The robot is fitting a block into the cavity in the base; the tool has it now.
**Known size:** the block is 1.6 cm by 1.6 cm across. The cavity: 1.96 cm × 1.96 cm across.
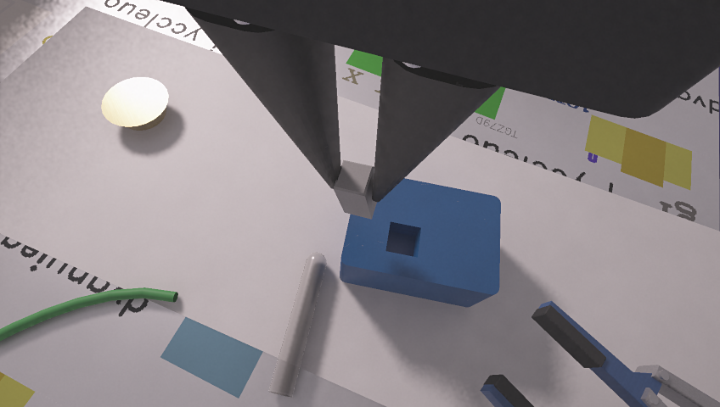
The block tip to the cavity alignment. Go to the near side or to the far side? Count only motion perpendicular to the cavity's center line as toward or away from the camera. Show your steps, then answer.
Leading end at (362, 203), cavity at (403, 239)
Gap along the axis ≈ 26.0 mm
Pushed straight in, it lands at (359, 220)
Its miss has a component of 2.4 px to the far side
Scale that way ≈ 1.49 px/mm
Offset = 2.4 / 1.49 = 1.6 mm
=> near side
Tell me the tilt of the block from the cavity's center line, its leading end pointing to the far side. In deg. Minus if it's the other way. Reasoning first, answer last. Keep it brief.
Leading end at (362, 203)
30 mm back along its center line: (355, 181)
If it were straight, that would be at (367, 177)
The difference has a component of 6.2 px to the near side
At about 1.8 px/mm, that's 6.2 / 1.8 = 3.4 mm
Its top leans asin(3.4 / 30) = 7° that way, so its leading end points to the far side
=> 7
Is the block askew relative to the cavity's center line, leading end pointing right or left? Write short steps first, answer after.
Leading end at (362, 203)
30 mm back along its center line: (355, 181)
If it were straight, that would be at (367, 177)
The difference has a component of 10.1 px left
At about 2.03 px/mm, that's 10.1 / 2.03 = 5.0 mm
Its top leans asin(5.0 / 30) = 10° that way, so its leading end points right
=> right
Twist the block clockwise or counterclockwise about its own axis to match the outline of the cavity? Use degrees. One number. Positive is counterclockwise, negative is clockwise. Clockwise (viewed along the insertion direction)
7
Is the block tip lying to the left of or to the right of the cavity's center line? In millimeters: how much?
left, 29.8 mm
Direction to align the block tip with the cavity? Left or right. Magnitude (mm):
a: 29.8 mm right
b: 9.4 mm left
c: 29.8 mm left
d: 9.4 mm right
a
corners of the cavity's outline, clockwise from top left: (390, 221), (421, 227), (417, 257), (385, 251)
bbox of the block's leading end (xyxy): [346, 189, 377, 217]
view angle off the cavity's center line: 22 degrees
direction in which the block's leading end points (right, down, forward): [0.13, 0.38, 0.91]
